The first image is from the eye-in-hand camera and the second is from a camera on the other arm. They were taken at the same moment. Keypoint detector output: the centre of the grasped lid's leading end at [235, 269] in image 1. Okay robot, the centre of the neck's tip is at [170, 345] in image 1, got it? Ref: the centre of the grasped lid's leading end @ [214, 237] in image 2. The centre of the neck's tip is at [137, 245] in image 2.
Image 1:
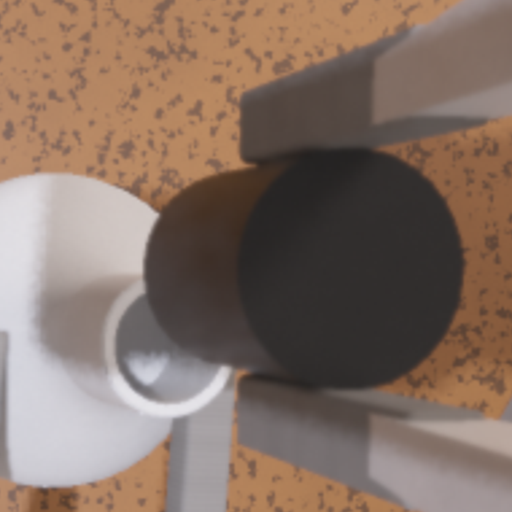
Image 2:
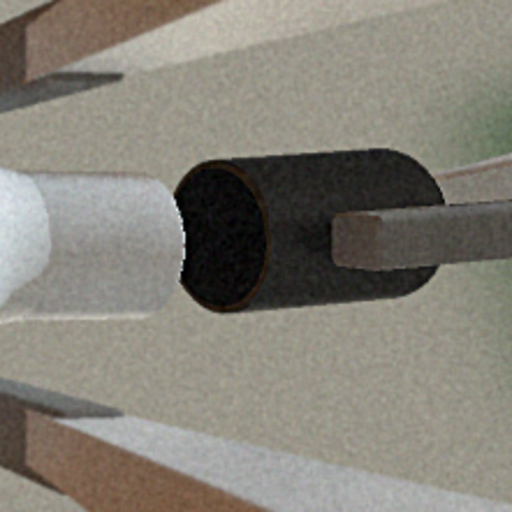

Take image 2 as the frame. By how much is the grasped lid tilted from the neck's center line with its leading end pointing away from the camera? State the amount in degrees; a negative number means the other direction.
1
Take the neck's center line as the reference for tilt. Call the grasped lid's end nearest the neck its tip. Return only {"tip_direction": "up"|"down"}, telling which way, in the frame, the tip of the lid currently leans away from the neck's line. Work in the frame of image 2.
{"tip_direction": "down"}
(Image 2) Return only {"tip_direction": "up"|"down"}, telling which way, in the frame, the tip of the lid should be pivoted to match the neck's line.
{"tip_direction": "up"}
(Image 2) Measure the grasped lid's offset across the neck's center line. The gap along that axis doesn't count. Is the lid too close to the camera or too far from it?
Too far
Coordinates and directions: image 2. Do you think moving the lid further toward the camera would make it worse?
No
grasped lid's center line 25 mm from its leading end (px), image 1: [331, 269]
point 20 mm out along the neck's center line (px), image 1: [235, 353]
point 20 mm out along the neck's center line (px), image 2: [261, 245]
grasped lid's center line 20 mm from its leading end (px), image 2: [327, 228]
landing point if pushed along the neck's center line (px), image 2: [94, 237]
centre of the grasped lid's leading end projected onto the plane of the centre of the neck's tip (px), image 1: [167, 270]
